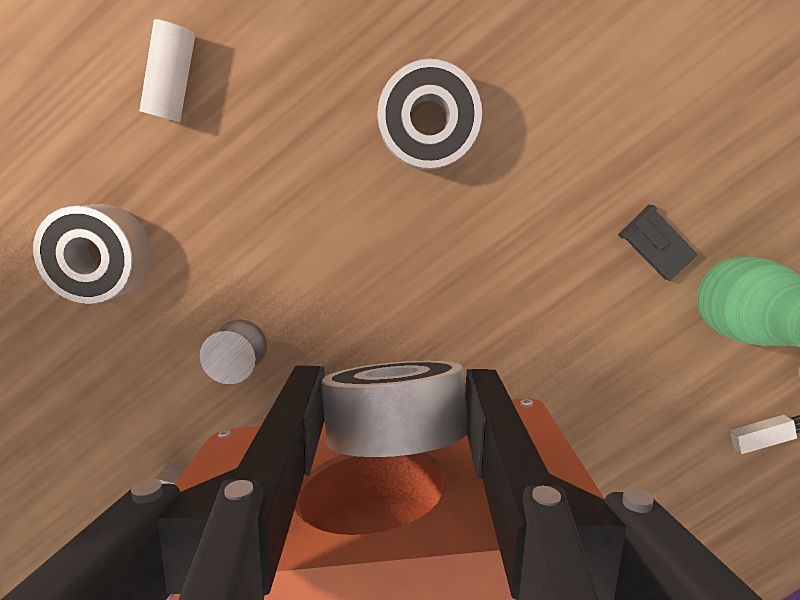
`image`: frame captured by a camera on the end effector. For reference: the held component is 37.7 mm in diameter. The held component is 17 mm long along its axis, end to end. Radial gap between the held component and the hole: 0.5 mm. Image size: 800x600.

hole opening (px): [371, 484]
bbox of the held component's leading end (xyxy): [326, 416, 468, 456]
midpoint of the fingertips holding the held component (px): [395, 393]
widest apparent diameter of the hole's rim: 147 px
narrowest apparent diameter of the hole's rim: 79 px
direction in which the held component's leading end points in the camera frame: [0.09, 1.00, 0.02]
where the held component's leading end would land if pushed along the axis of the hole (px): [402, 474]
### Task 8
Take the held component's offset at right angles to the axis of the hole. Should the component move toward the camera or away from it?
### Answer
toward
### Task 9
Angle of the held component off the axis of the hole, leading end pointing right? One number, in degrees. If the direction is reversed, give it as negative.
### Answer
-2
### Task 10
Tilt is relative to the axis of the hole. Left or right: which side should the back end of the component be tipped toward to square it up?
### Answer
Left
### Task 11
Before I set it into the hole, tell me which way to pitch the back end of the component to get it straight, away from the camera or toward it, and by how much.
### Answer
Toward the camera by 11°
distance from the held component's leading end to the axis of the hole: 9.1 mm
